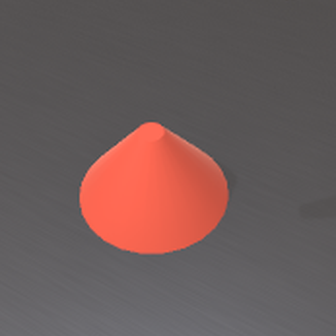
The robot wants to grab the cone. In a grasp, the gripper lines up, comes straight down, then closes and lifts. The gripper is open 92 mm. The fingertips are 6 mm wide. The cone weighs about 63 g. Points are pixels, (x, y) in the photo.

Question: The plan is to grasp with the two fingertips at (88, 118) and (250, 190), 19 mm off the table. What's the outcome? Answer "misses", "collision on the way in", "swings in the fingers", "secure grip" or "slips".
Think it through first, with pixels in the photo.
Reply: Way in: clear.
The fingers overlap it by 21 mm from their tips.
They meet a corner or a slope.
That's too steep for friction to hold.
Answer: slips
